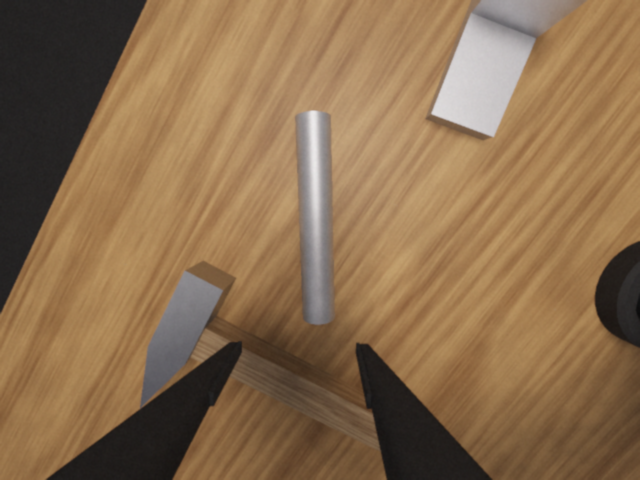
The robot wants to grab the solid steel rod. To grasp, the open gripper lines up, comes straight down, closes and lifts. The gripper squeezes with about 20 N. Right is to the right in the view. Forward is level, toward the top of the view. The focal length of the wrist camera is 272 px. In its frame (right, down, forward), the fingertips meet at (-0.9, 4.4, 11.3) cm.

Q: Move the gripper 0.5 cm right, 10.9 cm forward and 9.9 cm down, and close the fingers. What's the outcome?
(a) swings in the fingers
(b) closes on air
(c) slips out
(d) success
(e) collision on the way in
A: a
